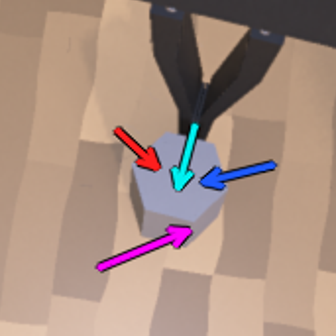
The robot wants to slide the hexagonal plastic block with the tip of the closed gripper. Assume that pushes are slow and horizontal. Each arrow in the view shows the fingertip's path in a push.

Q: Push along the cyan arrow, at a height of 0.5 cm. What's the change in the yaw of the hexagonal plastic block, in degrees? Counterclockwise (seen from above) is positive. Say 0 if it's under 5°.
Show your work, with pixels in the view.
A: The push goes from (195, 125) to (178, 186).
In the view, it goes mostly down.
The center of mass is at (176, 191). Projected to the push's height, it's at (174, 202).
The push's line passes through the center of mass.
Pushing down, through the center of mass, slides it with almost no turn.
Answer: 0
